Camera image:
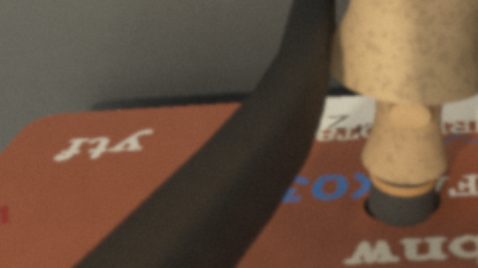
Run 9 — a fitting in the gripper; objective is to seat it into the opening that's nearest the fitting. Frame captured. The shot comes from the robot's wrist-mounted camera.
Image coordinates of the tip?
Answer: [401, 206]

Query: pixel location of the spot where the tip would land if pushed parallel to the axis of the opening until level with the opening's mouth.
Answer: [401, 212]

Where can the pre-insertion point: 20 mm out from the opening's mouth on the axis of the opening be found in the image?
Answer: [392, 63]

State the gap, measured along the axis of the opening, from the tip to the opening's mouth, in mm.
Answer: 0.9

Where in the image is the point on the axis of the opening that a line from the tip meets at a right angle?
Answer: [401, 196]

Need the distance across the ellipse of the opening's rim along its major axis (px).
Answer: 73

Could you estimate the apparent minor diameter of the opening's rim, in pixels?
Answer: 37

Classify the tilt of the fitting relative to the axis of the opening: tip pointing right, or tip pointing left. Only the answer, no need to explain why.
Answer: left

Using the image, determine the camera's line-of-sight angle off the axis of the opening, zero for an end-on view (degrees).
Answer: 61

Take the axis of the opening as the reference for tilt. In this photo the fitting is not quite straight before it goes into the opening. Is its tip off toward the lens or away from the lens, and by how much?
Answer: Away from the lens, 8°

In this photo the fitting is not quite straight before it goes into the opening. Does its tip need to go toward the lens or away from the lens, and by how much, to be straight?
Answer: Toward the lens, 8°

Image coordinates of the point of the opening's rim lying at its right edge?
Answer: [438, 199]

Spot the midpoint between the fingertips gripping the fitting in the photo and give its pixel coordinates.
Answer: [413, 15]

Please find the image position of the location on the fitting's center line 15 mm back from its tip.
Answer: [408, 108]

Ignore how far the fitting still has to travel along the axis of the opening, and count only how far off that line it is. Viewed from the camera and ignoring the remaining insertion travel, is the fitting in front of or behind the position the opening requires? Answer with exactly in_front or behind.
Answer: in_front

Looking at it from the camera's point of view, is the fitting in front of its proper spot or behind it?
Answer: front
